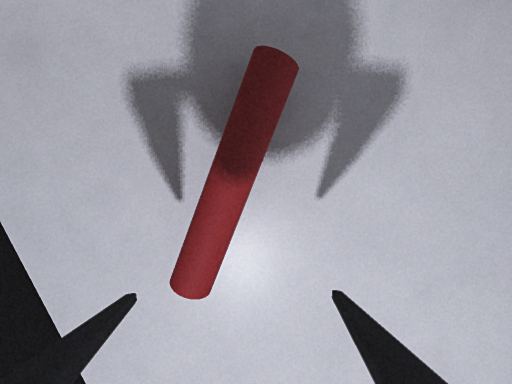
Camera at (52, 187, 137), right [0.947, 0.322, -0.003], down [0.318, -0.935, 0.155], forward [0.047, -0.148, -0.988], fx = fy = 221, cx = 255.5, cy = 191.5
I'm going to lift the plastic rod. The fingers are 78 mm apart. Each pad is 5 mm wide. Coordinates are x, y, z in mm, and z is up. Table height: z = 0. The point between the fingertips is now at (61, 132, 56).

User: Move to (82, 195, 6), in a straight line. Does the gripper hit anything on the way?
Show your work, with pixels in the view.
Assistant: Path of the gripper's tip: (233, 295) to (309, 160)
Height above the table: 56 mm to 6 mm
After 53 mm, a finger hits the plastic rod at (213, 201).
Answer: Yes

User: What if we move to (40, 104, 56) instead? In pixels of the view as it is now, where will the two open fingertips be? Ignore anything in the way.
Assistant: (70, 340) and (258, 338)

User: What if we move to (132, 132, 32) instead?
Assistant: (293, 308) and (442, 306)
